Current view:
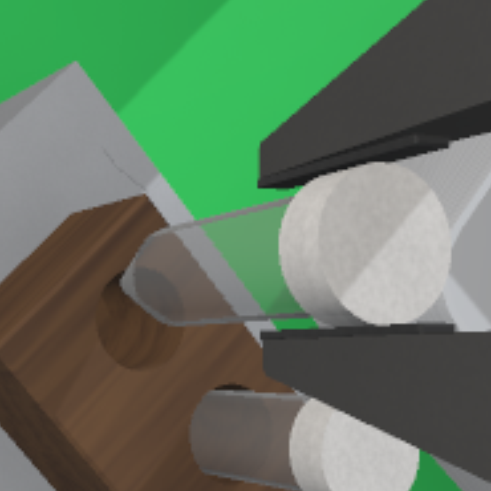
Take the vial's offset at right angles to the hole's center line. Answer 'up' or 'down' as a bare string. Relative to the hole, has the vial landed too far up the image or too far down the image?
up

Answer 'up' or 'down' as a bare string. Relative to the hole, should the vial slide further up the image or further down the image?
down

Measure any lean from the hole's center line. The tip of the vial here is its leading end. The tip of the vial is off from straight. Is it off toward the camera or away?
away

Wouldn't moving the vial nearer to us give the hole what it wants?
No

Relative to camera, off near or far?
Near

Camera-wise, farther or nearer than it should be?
Nearer
